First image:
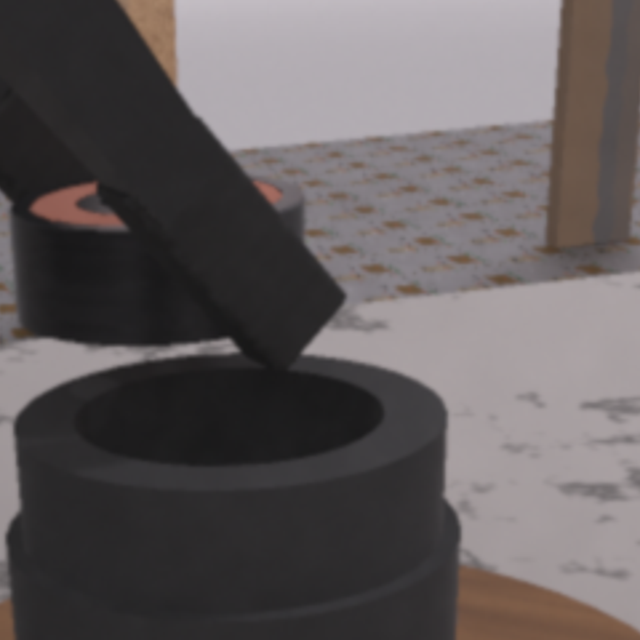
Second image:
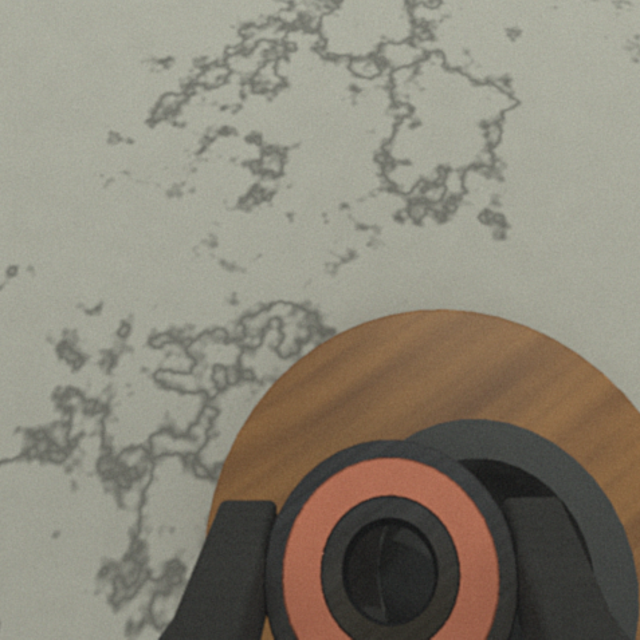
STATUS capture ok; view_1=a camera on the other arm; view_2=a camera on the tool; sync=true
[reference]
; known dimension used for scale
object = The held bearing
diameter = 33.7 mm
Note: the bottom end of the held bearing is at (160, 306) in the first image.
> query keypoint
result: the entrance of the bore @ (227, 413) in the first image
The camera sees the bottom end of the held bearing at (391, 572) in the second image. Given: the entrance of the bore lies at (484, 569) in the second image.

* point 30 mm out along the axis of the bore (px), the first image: (221, 134)
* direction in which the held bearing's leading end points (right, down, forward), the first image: [0.06, 0.89, 0.44]
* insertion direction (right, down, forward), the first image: [0.06, 0.89, 0.44]
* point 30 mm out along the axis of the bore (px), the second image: (513, 562)
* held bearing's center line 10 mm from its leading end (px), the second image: (390, 570)
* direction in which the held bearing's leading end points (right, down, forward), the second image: [0.04, 0.48, 0.87]
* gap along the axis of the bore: 9.0 mm
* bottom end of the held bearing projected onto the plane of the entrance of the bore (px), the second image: (391, 574)
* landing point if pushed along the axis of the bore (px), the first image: (163, 381)
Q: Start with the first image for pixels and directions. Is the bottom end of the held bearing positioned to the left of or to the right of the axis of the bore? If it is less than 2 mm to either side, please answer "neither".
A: left
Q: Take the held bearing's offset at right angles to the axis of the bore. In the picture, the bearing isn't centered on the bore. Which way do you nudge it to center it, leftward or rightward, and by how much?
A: Rightward, 7.3 mm
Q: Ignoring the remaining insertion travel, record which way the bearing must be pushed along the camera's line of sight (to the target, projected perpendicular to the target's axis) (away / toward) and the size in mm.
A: Toward, 13.0 mm
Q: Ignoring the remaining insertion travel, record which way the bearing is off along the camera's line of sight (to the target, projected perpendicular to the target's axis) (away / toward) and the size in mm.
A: Away, 13.0 mm
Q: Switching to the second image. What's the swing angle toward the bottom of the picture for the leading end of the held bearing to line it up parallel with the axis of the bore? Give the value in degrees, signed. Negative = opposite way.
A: 0
